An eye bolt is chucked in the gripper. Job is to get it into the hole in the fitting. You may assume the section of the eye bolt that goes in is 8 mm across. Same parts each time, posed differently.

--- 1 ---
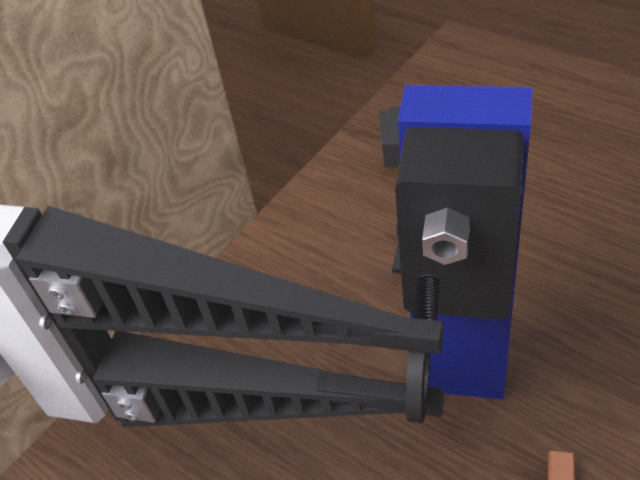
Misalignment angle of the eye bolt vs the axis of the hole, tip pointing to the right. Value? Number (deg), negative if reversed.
-1
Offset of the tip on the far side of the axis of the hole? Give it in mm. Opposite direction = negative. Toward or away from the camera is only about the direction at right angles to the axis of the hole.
3.0
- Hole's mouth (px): (444, 249)
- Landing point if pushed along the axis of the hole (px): (432, 253)

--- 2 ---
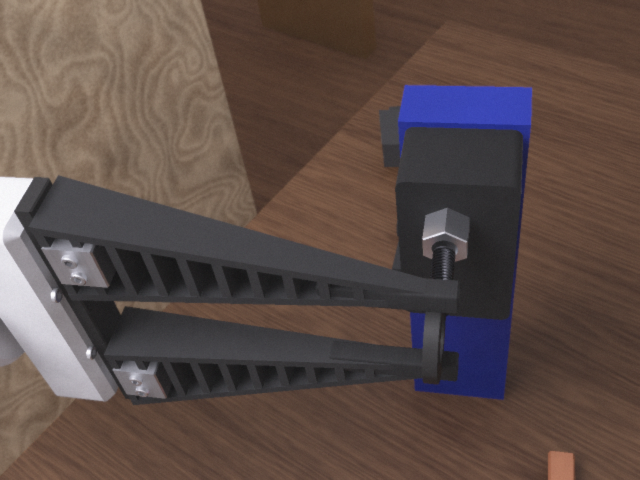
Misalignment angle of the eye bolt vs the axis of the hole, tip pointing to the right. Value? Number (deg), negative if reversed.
0
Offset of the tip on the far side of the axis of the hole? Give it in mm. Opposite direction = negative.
0.0
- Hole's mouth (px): (444, 249)
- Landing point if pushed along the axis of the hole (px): (444, 249)

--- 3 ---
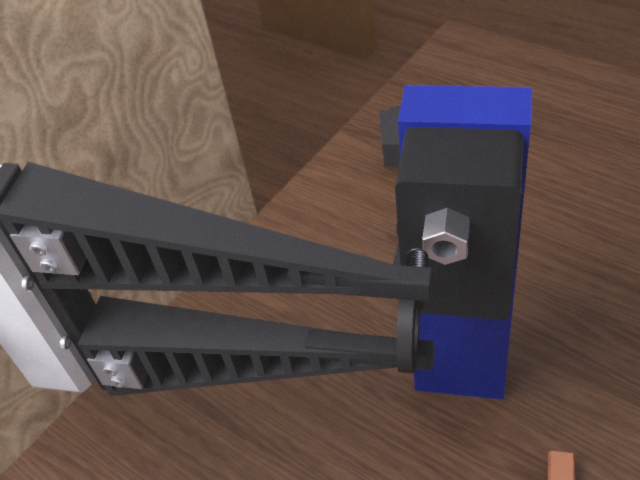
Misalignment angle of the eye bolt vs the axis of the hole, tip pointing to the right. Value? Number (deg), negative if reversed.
-1
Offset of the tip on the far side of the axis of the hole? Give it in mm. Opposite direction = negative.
2.4
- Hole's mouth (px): (444, 249)
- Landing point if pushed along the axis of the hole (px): (418, 250)

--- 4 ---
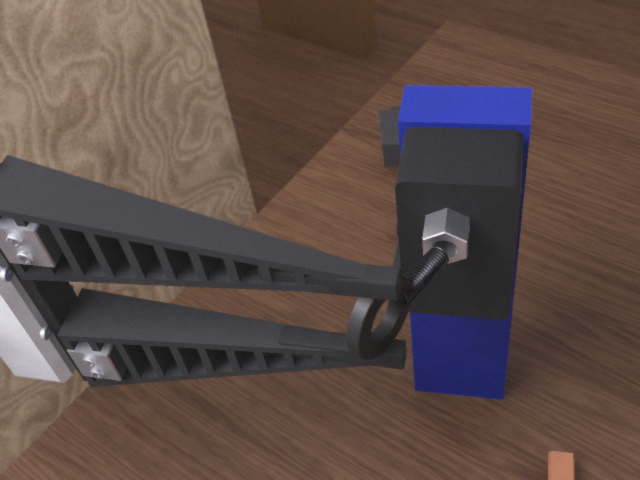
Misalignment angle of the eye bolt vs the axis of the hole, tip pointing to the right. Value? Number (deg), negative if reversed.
28
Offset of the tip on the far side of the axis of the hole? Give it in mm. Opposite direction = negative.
0.2
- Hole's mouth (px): (444, 249)
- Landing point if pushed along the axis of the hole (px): (440, 249)

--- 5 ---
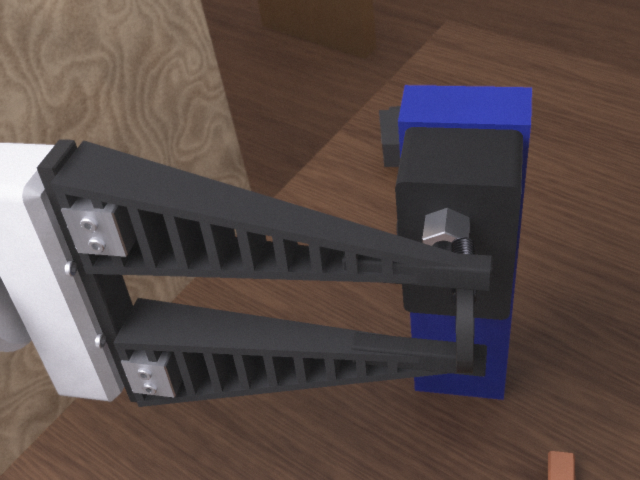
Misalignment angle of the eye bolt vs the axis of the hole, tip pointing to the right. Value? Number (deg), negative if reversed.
-4
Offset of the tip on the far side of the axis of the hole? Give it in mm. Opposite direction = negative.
-7.8
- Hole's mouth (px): (444, 249)
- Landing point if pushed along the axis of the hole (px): (463, 236)

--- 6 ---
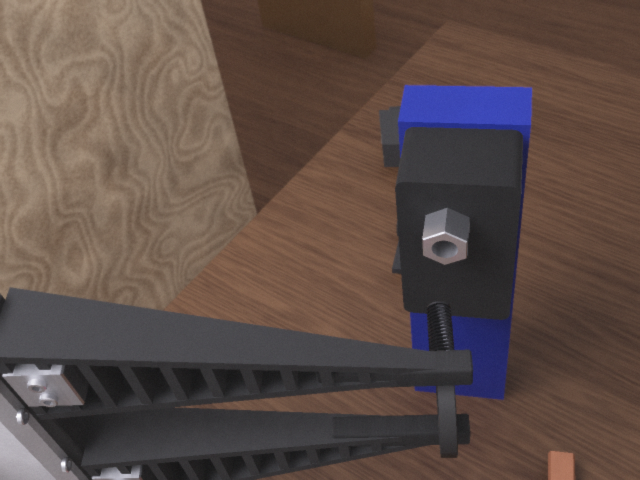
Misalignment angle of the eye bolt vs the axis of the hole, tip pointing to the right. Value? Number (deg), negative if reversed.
-9
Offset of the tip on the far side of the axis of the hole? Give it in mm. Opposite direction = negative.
-1.8
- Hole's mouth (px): (444, 249)
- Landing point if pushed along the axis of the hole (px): (445, 246)

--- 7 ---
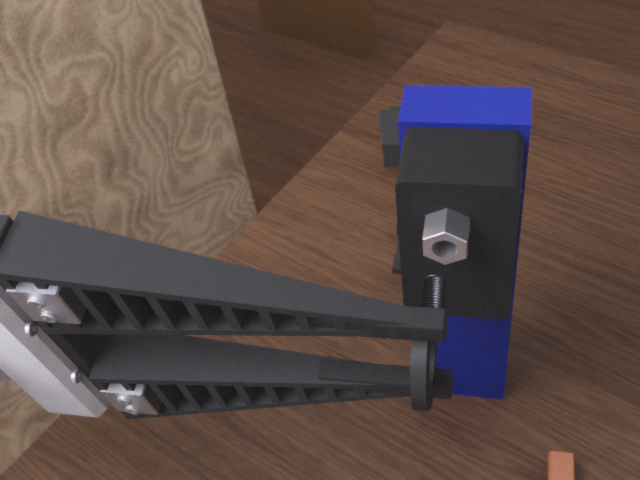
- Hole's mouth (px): (444, 249)
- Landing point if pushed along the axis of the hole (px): (439, 248)

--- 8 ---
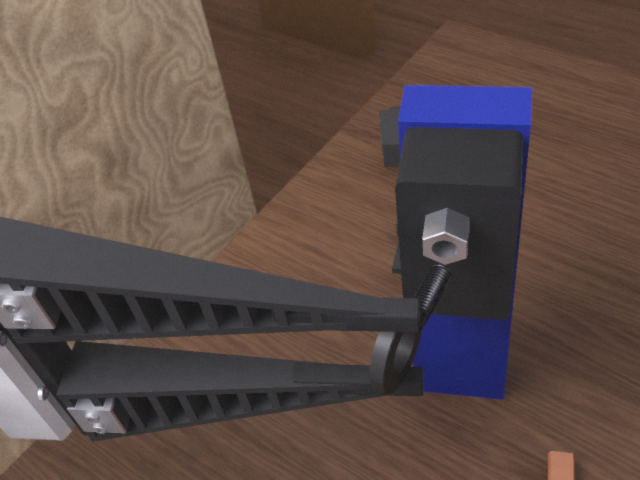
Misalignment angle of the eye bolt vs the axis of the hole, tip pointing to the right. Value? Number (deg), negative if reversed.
18
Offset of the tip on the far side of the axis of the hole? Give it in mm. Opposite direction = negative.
0.1
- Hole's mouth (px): (444, 249)
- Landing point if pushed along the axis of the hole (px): (444, 249)
